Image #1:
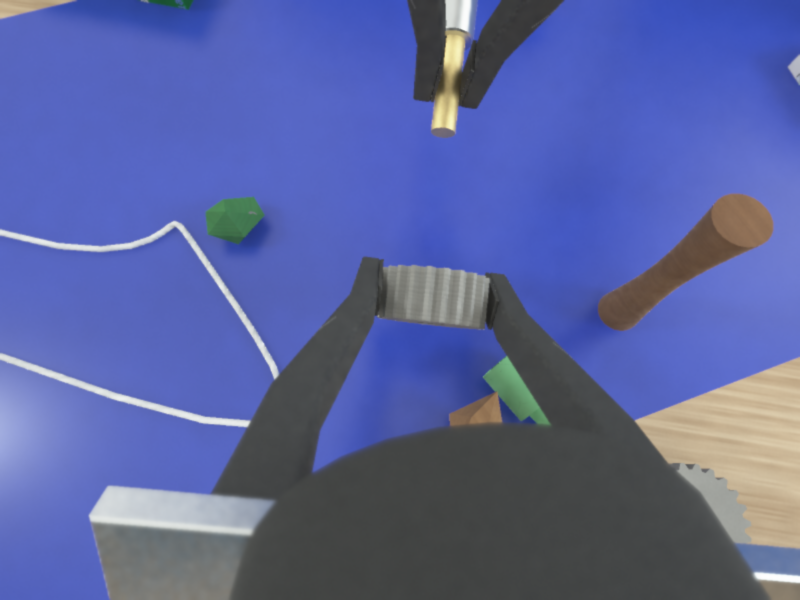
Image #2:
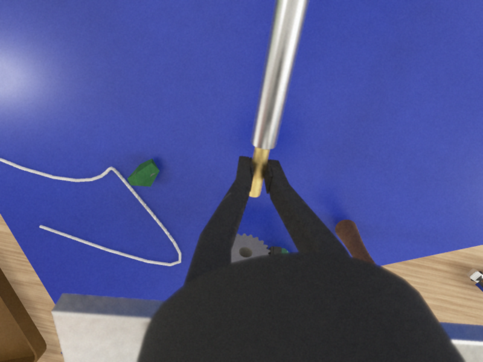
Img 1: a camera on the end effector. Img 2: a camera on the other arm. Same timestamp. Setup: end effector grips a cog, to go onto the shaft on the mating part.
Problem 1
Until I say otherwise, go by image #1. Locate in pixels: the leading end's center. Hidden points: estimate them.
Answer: (435, 274)
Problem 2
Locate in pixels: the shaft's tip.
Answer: (443, 132)
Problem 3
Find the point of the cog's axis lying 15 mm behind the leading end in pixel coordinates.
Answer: (430, 319)
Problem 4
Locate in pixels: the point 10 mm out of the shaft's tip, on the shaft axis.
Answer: (439, 160)
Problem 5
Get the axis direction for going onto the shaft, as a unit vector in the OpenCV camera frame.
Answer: [0.11, -0.99, 0.08]
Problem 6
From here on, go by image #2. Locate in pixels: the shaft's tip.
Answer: (253, 192)
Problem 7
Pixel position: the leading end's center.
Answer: (245, 252)
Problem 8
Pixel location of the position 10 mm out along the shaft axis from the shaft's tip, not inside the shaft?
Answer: (250, 205)
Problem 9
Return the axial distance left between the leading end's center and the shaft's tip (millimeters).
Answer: 49.9 mm
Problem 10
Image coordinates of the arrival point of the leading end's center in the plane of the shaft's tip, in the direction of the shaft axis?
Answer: (257, 195)
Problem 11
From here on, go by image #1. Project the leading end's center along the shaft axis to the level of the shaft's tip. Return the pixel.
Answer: (451, 131)
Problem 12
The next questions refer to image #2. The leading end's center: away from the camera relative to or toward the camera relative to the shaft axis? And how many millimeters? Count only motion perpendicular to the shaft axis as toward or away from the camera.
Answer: Toward, 1.2 mm
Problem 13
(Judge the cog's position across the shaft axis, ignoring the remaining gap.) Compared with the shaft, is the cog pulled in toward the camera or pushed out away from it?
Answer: Pulled in
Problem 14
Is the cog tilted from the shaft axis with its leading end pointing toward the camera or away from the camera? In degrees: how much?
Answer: 0°
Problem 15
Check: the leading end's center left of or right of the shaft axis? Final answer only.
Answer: Right
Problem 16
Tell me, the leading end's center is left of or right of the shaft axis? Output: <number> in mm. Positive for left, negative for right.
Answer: -2.9
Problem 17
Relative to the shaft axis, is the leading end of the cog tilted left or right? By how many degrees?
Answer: 0°
